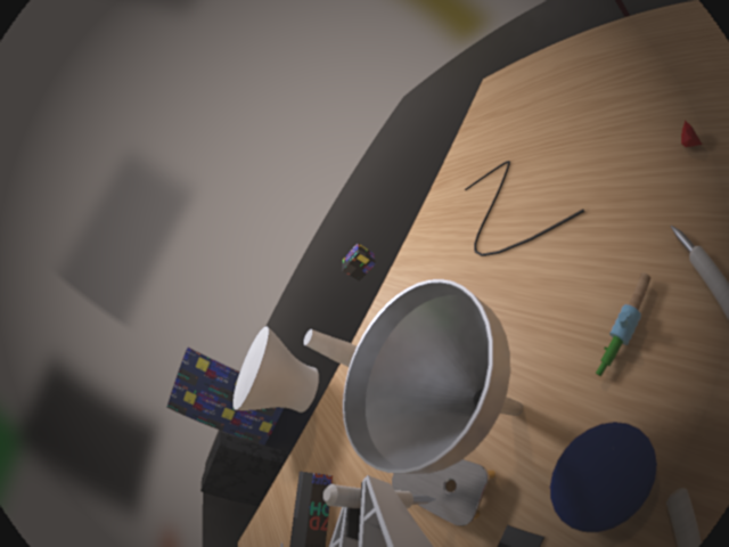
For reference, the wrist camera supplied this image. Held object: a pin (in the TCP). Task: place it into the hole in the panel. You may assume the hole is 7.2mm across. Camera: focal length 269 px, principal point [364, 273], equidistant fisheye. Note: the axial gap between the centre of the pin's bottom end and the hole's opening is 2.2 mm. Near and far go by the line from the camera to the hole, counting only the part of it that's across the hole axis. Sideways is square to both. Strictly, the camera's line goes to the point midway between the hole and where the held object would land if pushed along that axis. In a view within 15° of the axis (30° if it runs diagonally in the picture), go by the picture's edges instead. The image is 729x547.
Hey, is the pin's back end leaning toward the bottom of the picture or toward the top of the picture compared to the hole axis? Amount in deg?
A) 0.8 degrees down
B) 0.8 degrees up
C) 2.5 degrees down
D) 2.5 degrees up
D

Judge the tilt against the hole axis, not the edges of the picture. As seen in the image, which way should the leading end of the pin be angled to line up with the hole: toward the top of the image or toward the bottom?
top

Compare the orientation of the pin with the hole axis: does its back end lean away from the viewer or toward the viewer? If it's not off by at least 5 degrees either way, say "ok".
ok

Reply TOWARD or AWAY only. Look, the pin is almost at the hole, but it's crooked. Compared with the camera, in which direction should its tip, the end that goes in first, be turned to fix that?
AWAY

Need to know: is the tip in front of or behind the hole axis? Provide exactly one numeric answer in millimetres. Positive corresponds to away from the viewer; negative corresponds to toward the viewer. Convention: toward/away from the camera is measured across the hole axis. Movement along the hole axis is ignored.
+7.8
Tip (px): [435, 499]
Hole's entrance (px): [449, 486]
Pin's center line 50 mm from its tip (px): [354, 497]
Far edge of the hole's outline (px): [444, 486]
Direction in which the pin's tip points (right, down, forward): [0.81, 0.48, 0.34]
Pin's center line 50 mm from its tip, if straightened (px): [356, 502]
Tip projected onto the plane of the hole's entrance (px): [438, 498]
